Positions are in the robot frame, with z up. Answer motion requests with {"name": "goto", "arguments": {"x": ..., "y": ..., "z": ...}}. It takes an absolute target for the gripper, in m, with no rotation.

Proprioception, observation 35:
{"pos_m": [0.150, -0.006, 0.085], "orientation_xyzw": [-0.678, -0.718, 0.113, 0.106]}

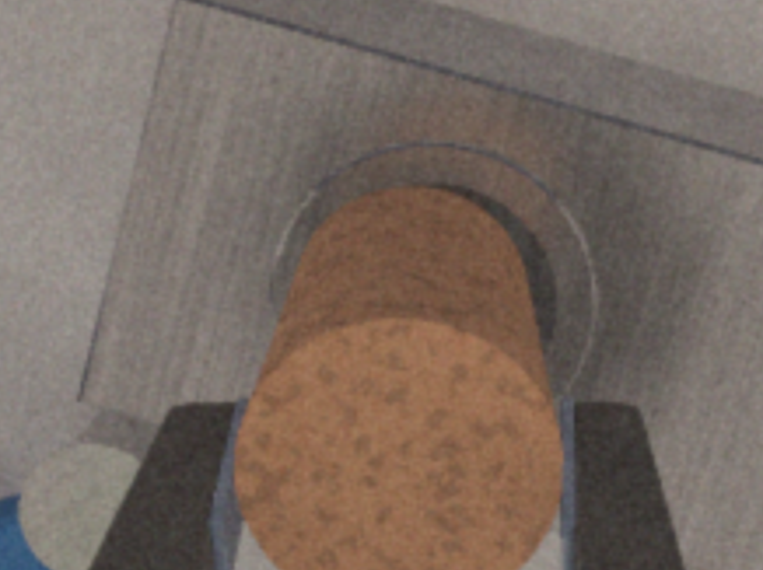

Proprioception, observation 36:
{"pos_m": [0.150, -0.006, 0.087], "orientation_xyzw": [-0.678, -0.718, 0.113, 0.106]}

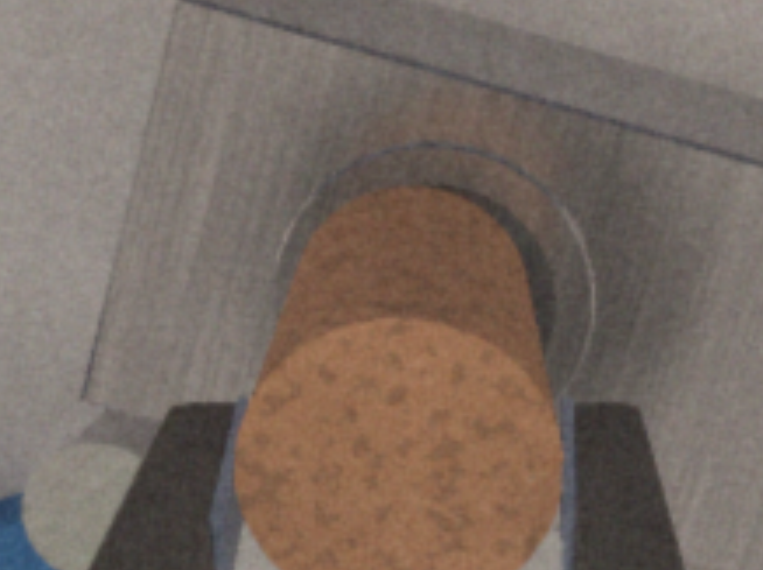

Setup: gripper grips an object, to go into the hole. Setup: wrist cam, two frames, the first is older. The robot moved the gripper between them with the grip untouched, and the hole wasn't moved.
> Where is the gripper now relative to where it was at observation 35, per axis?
[0.000, 0.000, 0.002]
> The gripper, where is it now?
[0.150, -0.006, 0.087]
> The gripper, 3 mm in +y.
{"name": "goto", "arguments": {"x": 0.150, "y": -0.003, "z": 0.087}}
